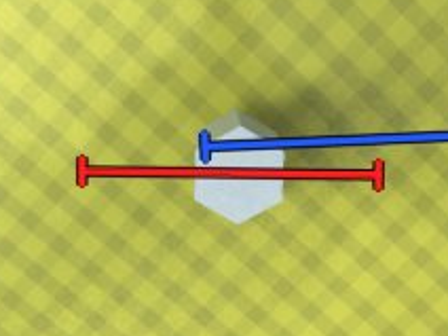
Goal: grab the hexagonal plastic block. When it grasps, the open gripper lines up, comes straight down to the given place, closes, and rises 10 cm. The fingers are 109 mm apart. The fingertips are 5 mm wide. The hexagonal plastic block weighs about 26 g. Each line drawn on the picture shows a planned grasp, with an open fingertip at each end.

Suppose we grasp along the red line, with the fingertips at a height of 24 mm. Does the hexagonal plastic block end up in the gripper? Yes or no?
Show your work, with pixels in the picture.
Open fingertips: (82, 171) and (378, 175)
Way in: clear.
The fingers overlap it by 11 mm from their tips.
Width at the pads: 30 mm
Once gripped, the pads press on it head-on.
Weight: about 26 g
Center of mass: (237, 164), 2 mm horizontally from the middle of where it's gripped
The pads can hold that.
Answer: Yes
